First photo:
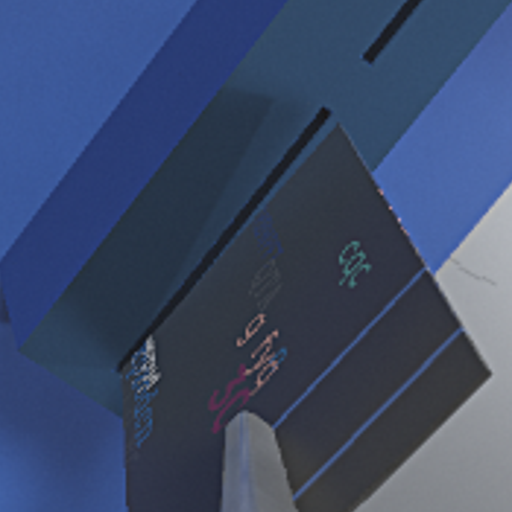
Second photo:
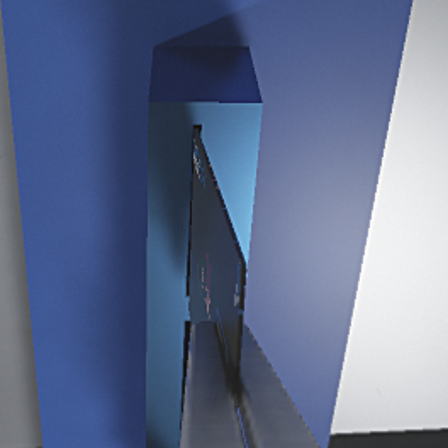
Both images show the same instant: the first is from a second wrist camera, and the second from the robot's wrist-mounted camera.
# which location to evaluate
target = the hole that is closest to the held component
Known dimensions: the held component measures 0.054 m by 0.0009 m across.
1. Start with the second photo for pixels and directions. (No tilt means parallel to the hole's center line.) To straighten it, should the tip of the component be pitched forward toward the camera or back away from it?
The tip should be pitched forward toward the camera.
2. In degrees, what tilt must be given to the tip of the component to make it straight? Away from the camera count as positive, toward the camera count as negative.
-8°
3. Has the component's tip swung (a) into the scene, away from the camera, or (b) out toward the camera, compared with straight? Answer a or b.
a
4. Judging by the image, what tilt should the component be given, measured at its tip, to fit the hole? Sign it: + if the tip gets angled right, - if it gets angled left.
4°
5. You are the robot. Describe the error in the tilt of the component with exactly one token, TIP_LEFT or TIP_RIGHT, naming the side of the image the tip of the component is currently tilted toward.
TIP_LEFT
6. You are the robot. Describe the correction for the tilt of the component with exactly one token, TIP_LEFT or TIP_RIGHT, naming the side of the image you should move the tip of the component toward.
TIP_RIGHT
